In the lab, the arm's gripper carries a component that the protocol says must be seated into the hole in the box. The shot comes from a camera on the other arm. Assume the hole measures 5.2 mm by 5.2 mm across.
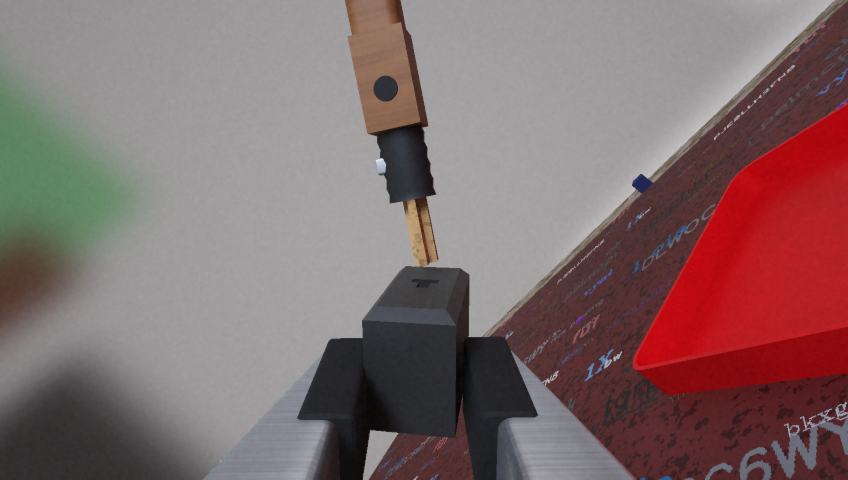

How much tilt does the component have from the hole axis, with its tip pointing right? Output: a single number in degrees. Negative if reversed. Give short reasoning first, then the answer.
Tip at [425, 264]
30 mm back along its center line: [395, 111]
If it were straight, that would be at [425, 106]
The difference has a component of 30.4 px left
At about 5.33 px/mm, that's 30.4 / 5.33 = 5.7 mm
Its rear end leans asin(5.7 / 30) = 11° that way, so its tip points right
Answer: 11

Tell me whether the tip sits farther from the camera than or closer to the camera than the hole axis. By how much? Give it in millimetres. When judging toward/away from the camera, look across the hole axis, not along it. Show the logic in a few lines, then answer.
Tip at [425, 264], hole at [424, 283]
Gap along the axis ≈ 2.9 mm
Pushed straight in, it lands at [425, 278]
Its miss has a component of 5.3 px farther from the camera
Scale that way ≈ 1.51 px/mm
Offset = 5.3 / 1.51 = 3.5 mm
Answer: 3.5 mm farther

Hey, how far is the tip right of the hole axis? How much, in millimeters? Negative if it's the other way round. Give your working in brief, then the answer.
Tip at [425, 264], hole at [424, 283]
Gap along the axis ≈ 2.9 mm
Pushed straight in, it lands at [425, 278]
Its miss has a component of 1.8 px right
Scale that way ≈ 5.13 px/mm
Offset = 1.8 / 5.13 = 0.4 mm
Answer: 0.4

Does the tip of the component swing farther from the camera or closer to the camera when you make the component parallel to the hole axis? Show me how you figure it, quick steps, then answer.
If it were straight, the component would be seen about 75° from end-on
It's seen about 81° from end-on
Its rear end leans 81 - 75 = 6° farther from the camera, so its tip points closer to the camera
Answer: farther

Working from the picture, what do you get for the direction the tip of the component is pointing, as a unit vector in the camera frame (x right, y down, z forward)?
[0.19, 0.98, 0.10]
